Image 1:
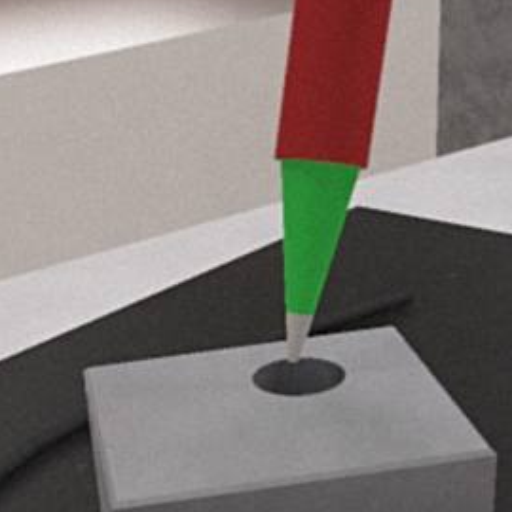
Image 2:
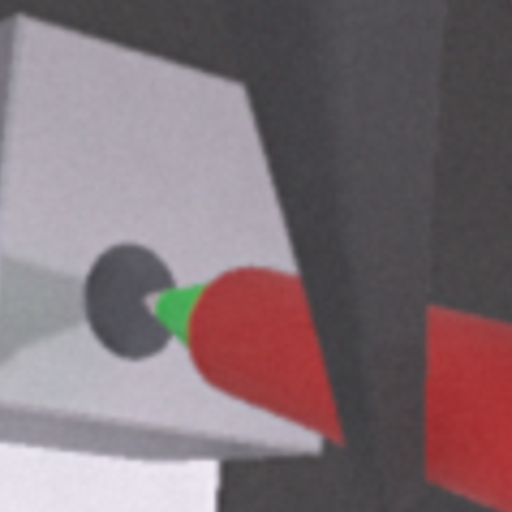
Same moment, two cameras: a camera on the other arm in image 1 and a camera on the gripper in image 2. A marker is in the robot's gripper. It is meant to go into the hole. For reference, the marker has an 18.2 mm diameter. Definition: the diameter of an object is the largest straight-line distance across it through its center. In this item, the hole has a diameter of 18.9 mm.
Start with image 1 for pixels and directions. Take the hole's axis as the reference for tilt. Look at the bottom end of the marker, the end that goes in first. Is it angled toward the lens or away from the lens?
toward
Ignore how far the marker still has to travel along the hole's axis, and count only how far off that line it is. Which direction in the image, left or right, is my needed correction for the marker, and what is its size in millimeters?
Right, 1.0 mm
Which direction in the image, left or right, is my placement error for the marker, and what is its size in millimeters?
Left, 1.0 mm
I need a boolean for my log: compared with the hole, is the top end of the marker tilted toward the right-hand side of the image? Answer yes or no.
yes
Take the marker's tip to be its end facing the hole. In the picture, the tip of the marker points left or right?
left
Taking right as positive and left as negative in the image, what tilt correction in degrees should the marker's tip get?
10°
